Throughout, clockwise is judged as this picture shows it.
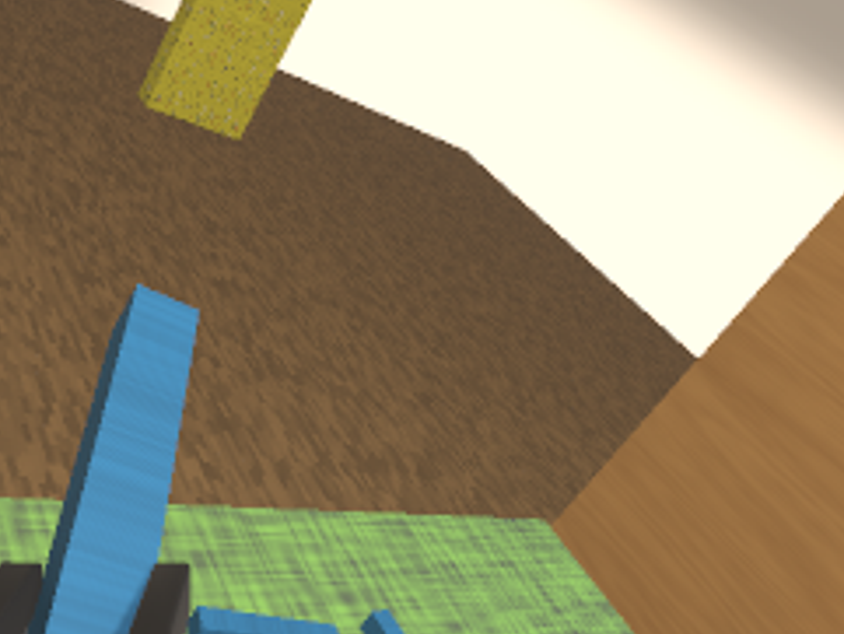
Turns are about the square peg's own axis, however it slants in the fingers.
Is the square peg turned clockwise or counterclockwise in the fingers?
clockwise

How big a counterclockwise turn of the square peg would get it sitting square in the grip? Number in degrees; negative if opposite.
+29
